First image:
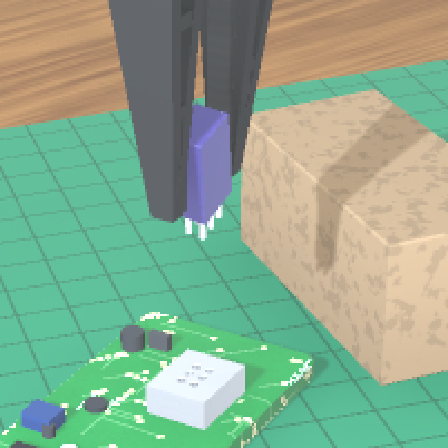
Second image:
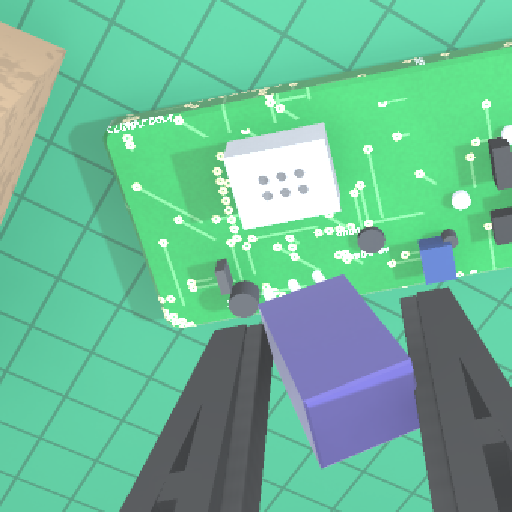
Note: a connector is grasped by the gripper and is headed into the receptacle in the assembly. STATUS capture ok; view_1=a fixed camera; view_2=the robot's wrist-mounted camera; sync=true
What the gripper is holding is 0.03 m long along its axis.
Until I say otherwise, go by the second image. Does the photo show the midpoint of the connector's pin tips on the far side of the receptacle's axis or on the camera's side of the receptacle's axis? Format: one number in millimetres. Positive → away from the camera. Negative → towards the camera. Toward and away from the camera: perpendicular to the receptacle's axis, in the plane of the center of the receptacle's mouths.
-6.6
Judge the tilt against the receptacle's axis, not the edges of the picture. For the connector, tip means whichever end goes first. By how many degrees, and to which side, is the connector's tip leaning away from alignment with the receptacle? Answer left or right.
15 degrees, left
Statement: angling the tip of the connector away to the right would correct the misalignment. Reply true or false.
true
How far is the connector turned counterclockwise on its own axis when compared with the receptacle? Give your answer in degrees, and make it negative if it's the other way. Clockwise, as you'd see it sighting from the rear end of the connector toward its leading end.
0
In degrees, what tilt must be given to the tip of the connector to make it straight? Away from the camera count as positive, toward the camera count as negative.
-13°
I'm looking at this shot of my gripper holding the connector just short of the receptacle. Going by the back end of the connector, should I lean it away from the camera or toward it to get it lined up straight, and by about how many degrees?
Away from the camera, 13°
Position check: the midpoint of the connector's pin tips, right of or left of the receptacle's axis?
right
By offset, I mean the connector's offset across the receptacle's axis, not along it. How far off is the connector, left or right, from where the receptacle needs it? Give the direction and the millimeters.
3.1 mm right
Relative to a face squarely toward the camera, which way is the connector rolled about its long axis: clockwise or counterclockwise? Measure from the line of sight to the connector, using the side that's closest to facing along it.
clockwise
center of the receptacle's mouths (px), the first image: [195, 375]
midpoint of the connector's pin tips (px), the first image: [203, 224]
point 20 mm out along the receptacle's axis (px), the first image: [194, 302]
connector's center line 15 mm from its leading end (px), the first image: [200, 175]
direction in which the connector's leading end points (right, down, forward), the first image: [0.18, 0.61, 0.77]
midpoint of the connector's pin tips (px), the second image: [295, 294]
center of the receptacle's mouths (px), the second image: [283, 185]
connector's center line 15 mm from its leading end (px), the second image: [325, 346]
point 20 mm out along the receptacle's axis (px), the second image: [277, 241]
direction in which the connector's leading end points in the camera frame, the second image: [-0.30, -0.18, 0.94]
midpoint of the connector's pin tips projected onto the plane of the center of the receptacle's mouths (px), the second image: [301, 155]
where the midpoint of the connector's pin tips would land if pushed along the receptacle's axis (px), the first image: [205, 390]
